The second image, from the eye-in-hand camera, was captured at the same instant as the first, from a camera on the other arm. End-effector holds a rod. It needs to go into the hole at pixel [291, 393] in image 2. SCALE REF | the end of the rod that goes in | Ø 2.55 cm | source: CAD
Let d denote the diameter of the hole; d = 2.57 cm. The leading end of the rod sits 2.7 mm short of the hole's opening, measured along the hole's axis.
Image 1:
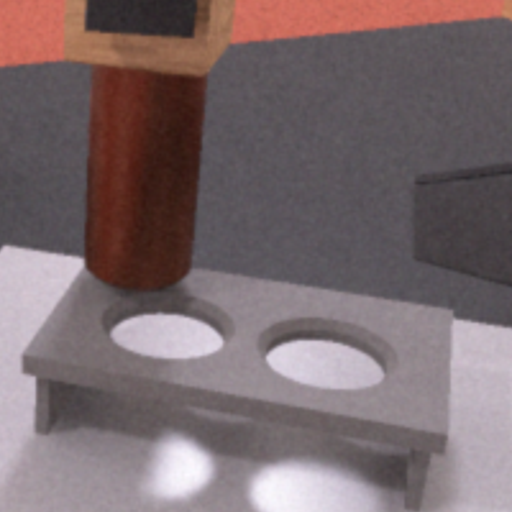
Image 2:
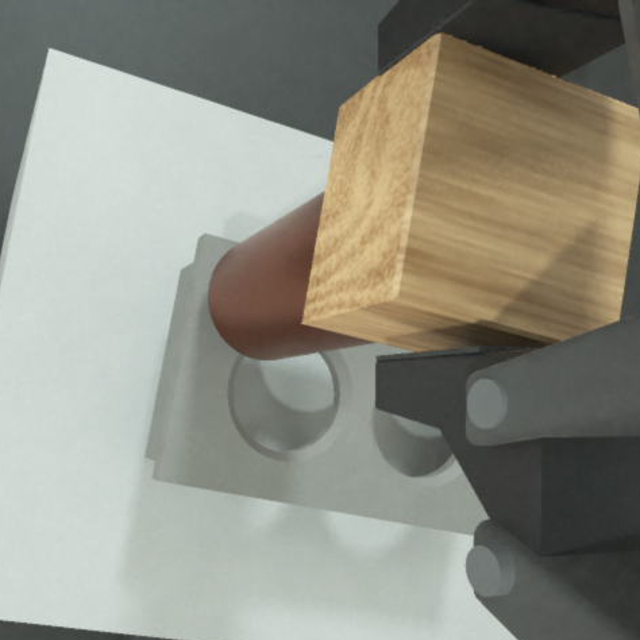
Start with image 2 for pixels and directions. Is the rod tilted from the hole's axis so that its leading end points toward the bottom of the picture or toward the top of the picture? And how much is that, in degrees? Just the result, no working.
1 deg down
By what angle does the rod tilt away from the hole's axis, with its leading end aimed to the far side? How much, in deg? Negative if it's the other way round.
0
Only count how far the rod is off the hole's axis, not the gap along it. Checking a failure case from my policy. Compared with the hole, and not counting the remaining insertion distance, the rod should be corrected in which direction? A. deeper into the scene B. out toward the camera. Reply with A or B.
A
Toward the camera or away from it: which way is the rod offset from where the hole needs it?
Toward
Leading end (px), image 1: x=137, y=271
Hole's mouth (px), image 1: x=167, y=323
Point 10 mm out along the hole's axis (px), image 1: x=170, y=283
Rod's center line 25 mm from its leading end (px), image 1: x=143, y=171
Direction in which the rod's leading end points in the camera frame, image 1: [-0.03, 0.90, 0.44]
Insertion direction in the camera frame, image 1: [-0.03, 0.89, 0.46]
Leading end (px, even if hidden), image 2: x=261, y=300
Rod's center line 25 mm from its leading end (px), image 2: x=319, y=279
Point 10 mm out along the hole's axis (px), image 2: x=313, y=393
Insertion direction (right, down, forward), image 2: [-0.27, -0.01, 0.96]
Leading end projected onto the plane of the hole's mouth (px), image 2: x=256, y=302
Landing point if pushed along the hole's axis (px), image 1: x=136, y=281
